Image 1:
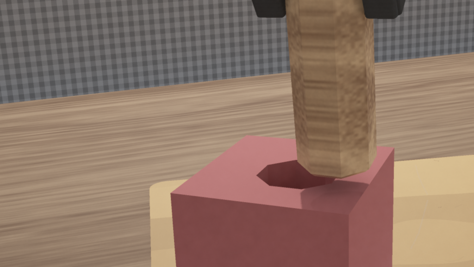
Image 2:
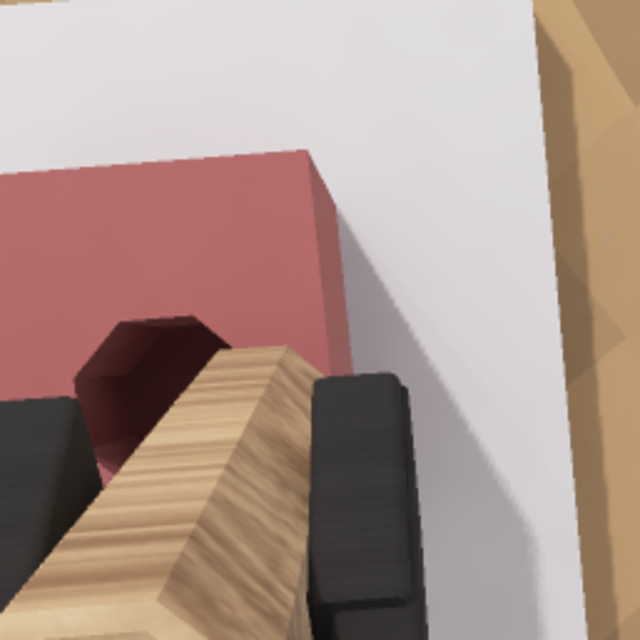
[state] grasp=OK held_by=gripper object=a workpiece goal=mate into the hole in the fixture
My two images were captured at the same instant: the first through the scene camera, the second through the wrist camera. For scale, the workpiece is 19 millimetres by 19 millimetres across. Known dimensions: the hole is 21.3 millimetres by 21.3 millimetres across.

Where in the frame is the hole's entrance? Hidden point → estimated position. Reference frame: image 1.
(298, 173)

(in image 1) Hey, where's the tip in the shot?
(337, 162)

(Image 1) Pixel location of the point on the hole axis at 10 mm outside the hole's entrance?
(297, 138)

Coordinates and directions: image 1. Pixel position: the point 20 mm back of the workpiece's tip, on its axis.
(333, 91)

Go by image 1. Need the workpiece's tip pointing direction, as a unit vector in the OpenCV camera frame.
[0.10, 0.90, 0.42]

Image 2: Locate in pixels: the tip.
(262, 425)

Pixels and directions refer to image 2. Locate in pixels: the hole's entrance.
(166, 406)

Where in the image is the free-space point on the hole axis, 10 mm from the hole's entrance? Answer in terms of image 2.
(151, 409)

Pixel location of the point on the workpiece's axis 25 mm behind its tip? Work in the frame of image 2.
(241, 473)

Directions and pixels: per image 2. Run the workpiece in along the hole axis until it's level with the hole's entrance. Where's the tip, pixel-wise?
(267, 423)

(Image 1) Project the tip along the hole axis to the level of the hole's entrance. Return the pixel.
(337, 182)

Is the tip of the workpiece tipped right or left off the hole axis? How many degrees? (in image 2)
0.8° left

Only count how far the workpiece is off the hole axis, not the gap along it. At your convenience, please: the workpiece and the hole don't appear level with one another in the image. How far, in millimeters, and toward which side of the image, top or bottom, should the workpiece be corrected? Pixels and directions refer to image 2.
Toward the top, 2 mm

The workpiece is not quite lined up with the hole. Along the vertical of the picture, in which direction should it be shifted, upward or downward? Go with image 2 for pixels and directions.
Upward

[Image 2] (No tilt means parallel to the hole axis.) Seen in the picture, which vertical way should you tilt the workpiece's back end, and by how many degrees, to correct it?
Up, 8.5°

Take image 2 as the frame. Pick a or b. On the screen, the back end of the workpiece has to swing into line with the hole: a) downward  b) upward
b
